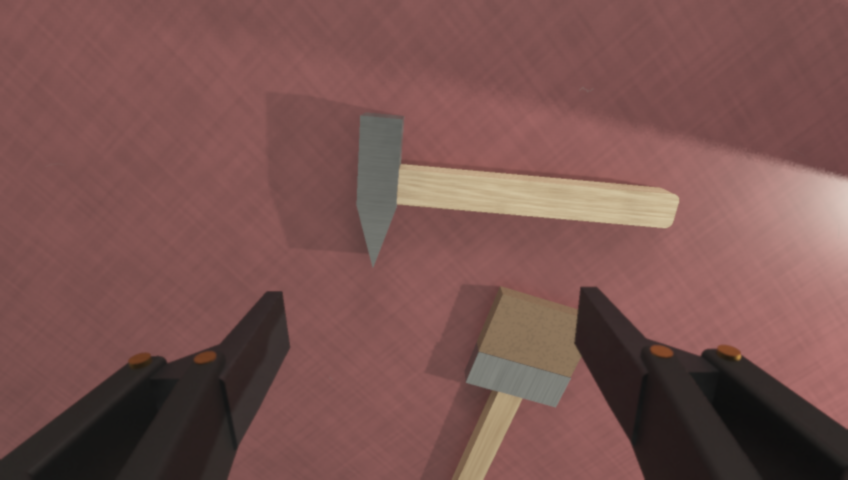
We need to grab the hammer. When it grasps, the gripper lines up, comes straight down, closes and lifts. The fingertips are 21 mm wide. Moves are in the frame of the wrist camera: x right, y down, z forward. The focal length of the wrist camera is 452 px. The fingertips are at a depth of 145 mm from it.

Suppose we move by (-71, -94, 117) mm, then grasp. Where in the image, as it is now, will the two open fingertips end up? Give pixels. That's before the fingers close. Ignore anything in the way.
(224, 122) and (384, 119)

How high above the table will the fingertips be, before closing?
4 mm

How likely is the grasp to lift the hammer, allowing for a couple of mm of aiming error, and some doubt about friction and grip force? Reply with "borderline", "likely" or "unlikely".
unlikely

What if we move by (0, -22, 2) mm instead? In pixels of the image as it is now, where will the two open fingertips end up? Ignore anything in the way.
(288, 250) and (574, 245)

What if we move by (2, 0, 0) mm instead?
(293, 320) and (584, 316)

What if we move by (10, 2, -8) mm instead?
(309, 333) and (618, 329)

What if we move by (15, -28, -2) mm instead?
(330, 231) and (626, 226)
